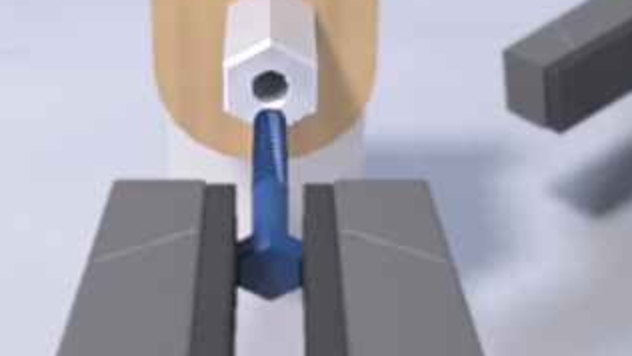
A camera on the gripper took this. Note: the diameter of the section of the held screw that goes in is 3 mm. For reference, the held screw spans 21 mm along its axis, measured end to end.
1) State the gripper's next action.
It's lined up and straight, so push it straight in.

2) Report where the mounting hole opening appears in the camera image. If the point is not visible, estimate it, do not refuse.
(270, 89)

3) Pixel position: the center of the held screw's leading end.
(269, 121)

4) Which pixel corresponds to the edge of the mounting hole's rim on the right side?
(288, 89)

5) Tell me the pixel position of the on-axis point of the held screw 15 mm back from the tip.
(269, 224)

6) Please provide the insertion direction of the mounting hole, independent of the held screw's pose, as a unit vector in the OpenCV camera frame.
[0.00, -0.35, 0.94]

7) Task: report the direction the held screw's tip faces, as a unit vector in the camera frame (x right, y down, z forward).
[0.00, -0.35, 0.94]

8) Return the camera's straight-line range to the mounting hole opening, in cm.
11.0 cm

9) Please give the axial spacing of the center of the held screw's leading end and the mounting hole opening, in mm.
5.7

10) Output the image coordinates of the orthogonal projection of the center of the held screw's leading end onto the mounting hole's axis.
(270, 121)

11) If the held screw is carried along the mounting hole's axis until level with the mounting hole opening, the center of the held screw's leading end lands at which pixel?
(270, 88)
